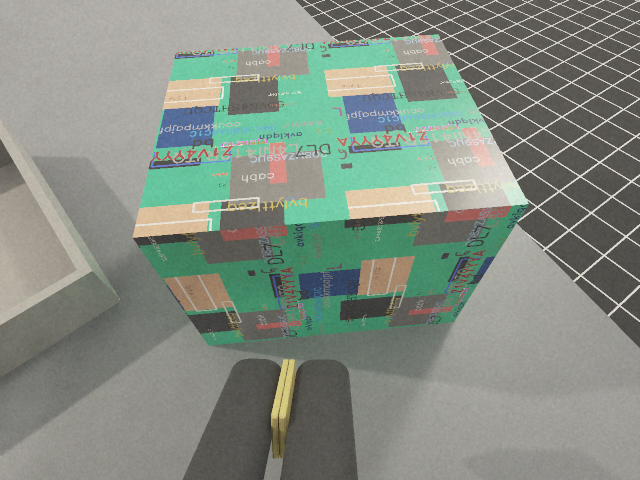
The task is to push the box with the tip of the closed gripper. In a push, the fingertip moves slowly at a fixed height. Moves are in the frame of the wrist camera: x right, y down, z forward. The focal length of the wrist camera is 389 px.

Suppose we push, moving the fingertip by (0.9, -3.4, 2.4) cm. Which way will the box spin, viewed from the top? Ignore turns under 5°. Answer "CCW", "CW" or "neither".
neither
